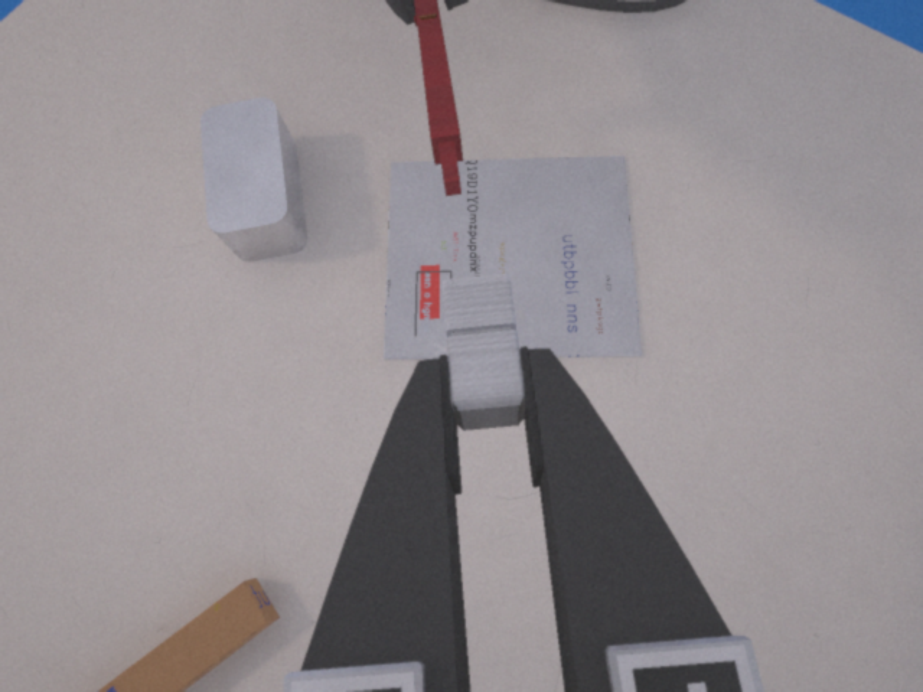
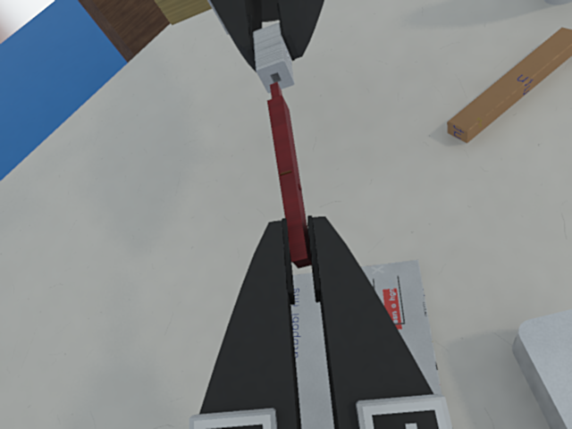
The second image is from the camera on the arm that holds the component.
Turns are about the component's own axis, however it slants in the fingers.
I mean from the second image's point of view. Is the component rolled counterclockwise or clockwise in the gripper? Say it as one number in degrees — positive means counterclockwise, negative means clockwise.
15

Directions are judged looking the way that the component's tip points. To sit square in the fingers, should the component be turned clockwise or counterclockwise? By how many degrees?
Clockwise, 15°

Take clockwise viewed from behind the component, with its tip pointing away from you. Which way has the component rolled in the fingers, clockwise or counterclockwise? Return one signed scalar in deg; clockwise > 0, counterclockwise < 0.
-15

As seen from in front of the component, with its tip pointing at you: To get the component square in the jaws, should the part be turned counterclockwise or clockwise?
Counterclockwise

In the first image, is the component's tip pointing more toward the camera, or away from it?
Toward
